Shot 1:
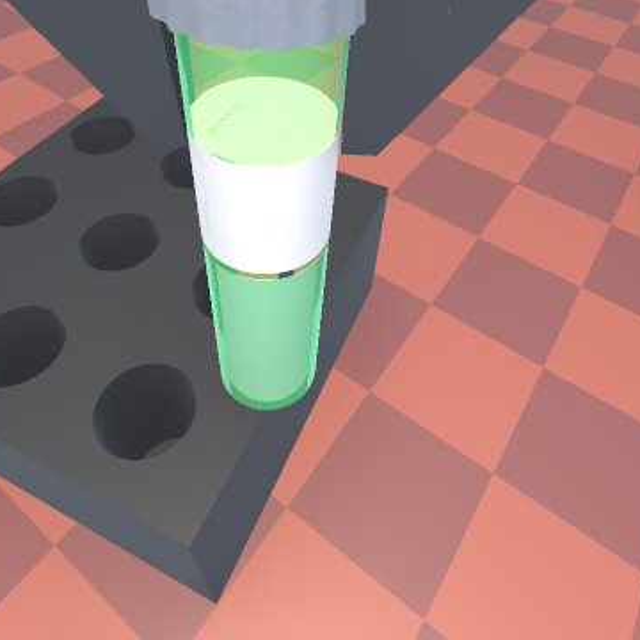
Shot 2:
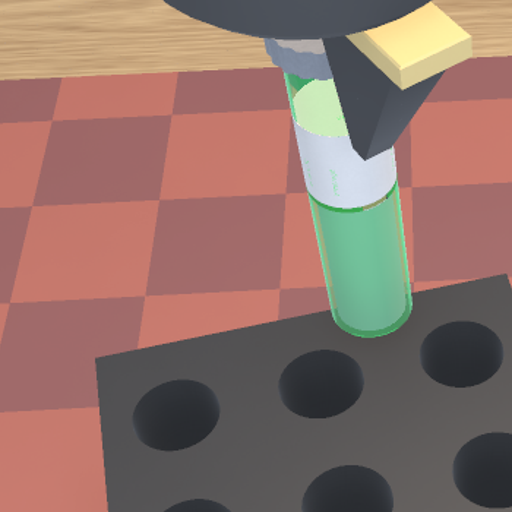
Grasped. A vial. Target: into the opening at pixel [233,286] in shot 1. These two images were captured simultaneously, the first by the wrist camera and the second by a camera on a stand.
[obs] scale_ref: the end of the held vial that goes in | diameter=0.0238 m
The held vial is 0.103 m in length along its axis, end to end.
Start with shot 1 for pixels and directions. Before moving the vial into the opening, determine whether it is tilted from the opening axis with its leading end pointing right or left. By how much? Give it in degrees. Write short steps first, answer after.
Leading end at (268, 367)
50 mm back along its center line: (266, 233)
If it were straight, that would be at (260, 232)
The difference has a component of 5.7 px right
At about 5.29 px/mm, that's 5.7 / 5.29 = 1.1 mm
Its top leans asin(1.1 / 50) = 1° that way, so its leading end points left
Answer: 1 degree left
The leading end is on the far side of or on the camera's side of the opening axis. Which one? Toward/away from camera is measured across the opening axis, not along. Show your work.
Shot 1: leading end at (268, 367), opening at (233, 286)
Shot 2: leading end at (372, 308), opening at (321, 383)
Let g be the gap along the axis, d the offset away from shot 1's camera, and s the offset to the right in shot 1
s ≈ 7.3 mm
In shot 1 it looks -21.4 mm out along the axis: 0.62 g + 0.79 d - 0.03 s = -21.4
In shot 2 it looks 18.5 mm out along the axis: 0.61 g - 0.45 d + 0.65 s = 18.5
Solving: g = 1.8 mm, d = -28.2 mm
Answer: camera's side
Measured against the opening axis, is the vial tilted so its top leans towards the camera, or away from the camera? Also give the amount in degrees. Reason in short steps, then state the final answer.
If it were straight, the vial would be seen about 30° from end-on
It's seen about 29° from end-on
Its top leans 30 - 29 = 1° towards the camera, so its leading end points away from the camera
Answer: 1 degree towards
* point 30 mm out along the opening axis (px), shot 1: (224, 213)
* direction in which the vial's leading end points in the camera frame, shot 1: [-0.06, 0.70, 0.71]
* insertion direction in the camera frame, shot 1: [-0.04, 0.71, 0.71]
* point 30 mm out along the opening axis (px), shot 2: (306, 316)
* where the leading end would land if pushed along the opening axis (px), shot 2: (372, 312)
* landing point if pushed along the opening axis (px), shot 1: (268, 370)
